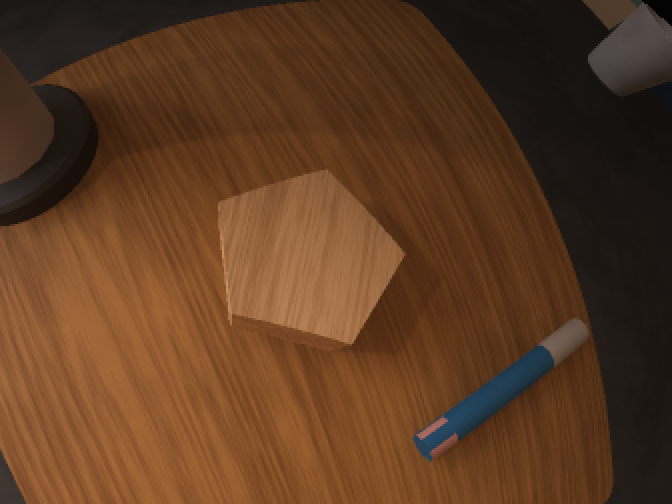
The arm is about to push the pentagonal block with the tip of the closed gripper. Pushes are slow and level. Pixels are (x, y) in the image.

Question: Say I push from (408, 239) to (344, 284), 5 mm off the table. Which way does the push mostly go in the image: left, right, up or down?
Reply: left

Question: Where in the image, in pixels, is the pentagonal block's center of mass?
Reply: (301, 263)

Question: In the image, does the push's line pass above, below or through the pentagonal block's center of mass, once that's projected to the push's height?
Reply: Below it

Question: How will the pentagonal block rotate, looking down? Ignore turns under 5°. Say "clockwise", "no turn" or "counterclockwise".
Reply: clockwise
